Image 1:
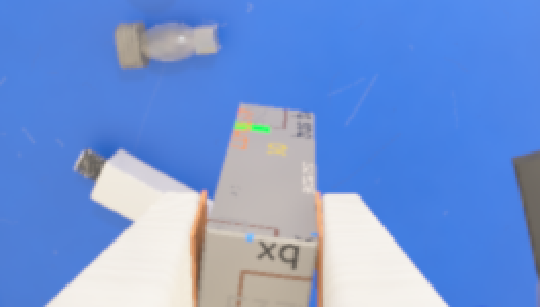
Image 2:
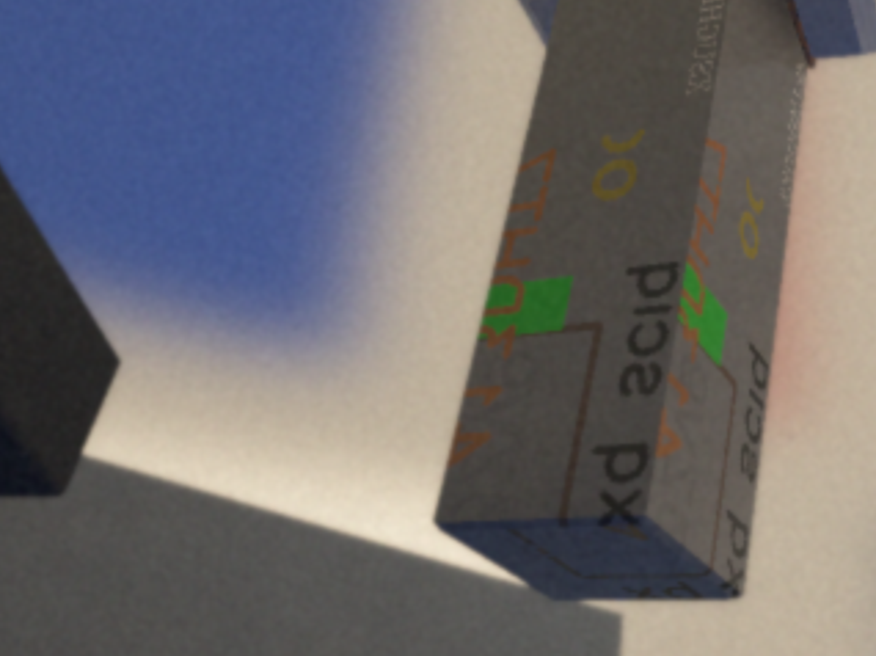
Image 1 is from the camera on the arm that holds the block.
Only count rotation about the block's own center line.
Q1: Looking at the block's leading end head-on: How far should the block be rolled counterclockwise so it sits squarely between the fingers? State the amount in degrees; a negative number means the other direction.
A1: -7
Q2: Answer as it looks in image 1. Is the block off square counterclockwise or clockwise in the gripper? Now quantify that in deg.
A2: 7 deg clockwise
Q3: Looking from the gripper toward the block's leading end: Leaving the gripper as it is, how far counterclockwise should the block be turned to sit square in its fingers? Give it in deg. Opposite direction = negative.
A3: 7
